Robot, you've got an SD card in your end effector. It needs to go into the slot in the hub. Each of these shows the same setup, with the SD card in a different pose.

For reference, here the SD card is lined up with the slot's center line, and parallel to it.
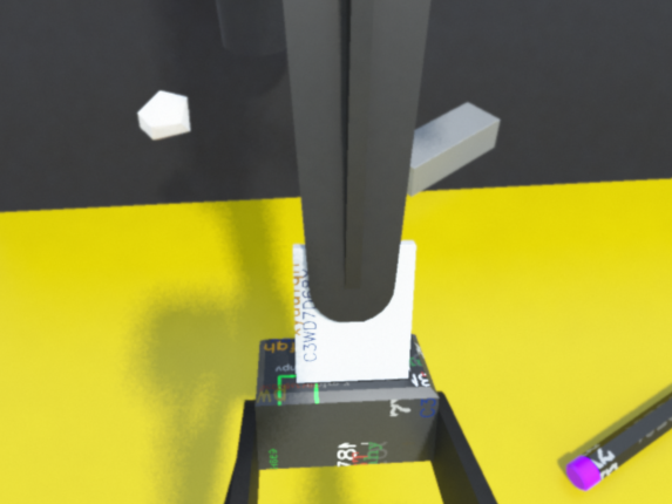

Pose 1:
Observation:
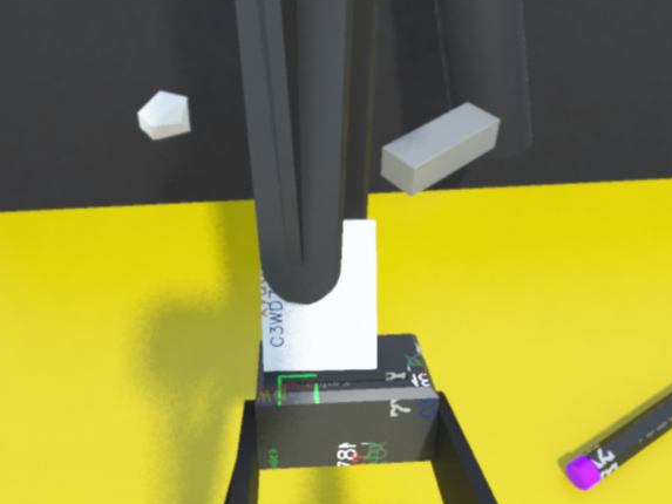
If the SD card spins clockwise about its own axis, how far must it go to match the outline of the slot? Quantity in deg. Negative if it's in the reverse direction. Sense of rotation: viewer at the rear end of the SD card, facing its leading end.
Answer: -3

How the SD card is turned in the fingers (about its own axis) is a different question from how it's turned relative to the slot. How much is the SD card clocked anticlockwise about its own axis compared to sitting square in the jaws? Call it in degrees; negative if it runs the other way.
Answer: 27

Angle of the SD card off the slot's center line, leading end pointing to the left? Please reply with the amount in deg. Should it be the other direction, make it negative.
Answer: -1

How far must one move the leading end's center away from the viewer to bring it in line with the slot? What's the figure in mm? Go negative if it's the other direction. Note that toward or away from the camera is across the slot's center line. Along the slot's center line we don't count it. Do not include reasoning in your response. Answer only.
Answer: 0.5

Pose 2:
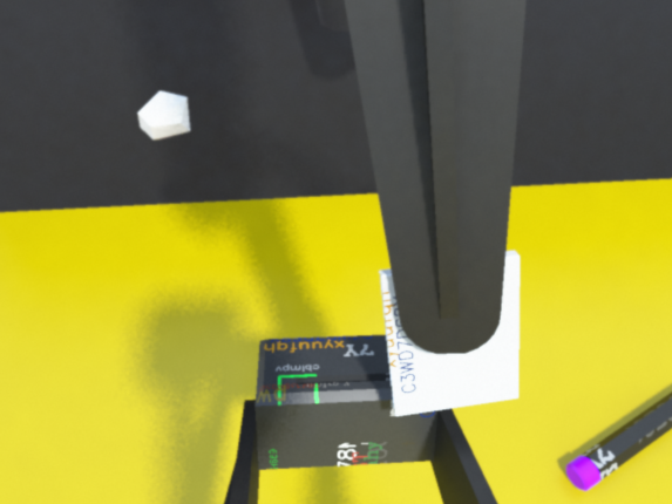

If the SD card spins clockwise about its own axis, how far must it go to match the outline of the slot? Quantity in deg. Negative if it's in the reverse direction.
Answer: 0

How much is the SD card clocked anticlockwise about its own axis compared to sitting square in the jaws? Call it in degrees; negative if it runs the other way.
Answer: 10

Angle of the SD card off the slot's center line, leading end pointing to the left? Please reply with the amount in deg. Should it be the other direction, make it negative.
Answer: -7

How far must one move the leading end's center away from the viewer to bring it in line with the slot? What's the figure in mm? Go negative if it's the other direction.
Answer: 7.9

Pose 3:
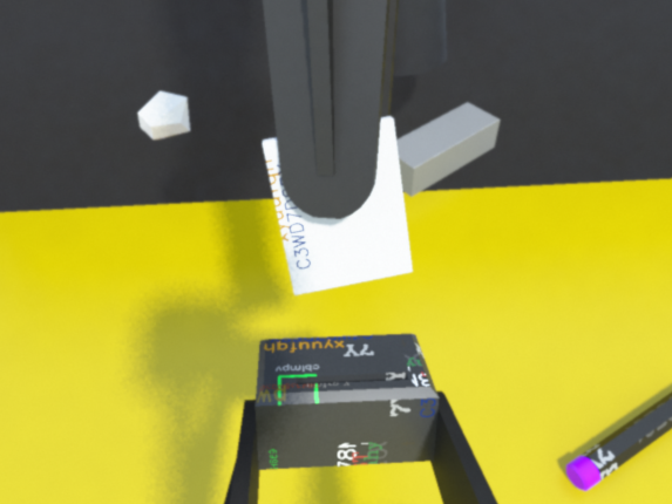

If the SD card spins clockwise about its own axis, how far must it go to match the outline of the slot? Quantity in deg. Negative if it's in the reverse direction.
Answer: 3

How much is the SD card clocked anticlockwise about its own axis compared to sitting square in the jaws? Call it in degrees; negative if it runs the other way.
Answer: 20

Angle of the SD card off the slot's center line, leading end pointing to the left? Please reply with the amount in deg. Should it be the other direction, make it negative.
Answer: -9

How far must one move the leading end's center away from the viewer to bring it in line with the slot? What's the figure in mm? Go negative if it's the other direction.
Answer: 0.0

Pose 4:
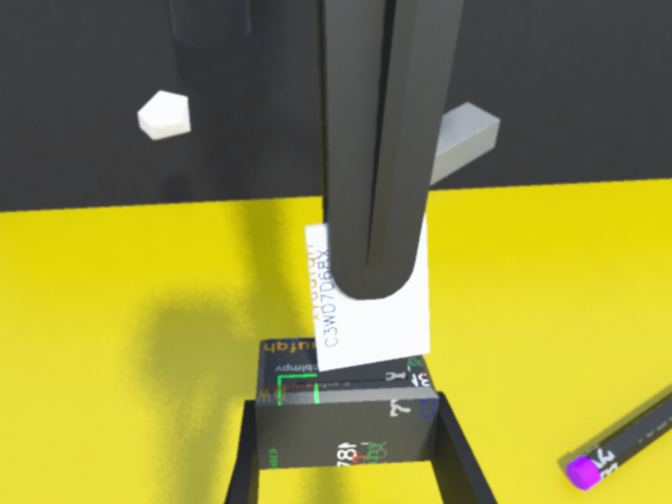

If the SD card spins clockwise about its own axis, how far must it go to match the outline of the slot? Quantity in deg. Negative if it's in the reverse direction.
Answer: 6

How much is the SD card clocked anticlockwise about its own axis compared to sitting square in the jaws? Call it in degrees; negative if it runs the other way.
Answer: 0

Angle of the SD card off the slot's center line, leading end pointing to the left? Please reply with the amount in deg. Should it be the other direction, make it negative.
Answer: -5

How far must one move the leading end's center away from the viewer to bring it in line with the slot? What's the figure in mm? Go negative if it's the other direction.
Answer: -0.6

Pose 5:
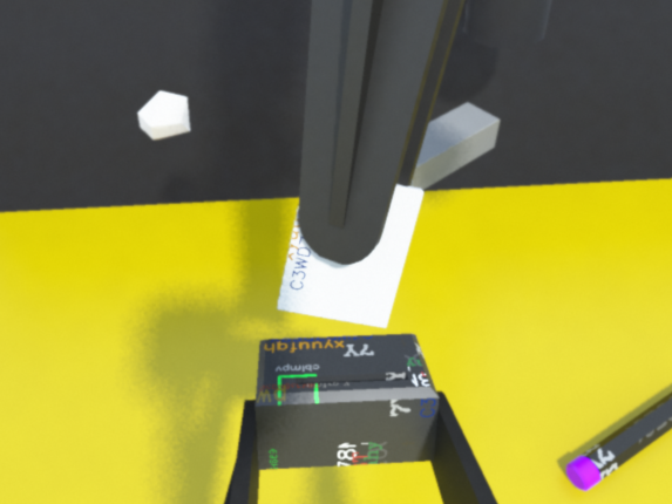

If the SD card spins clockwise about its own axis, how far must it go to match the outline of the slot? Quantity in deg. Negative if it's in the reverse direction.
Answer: -2

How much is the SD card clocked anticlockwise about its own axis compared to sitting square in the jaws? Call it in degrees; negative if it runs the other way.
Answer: 26

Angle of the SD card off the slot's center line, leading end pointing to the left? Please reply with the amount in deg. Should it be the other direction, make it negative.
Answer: 12

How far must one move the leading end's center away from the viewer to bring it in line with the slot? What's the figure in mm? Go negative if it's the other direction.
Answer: -5.0

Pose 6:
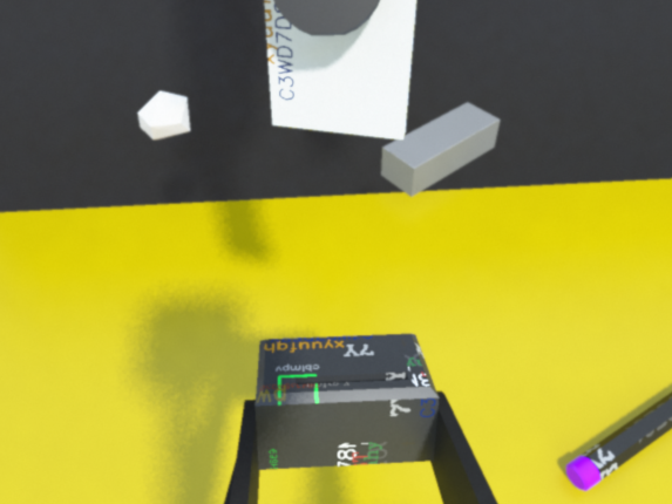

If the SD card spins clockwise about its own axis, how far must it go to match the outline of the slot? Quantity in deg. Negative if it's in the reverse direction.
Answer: -18

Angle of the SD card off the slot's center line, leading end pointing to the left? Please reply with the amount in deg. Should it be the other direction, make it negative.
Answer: 0

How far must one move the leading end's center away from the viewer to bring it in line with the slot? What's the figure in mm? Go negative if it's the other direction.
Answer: 0.7
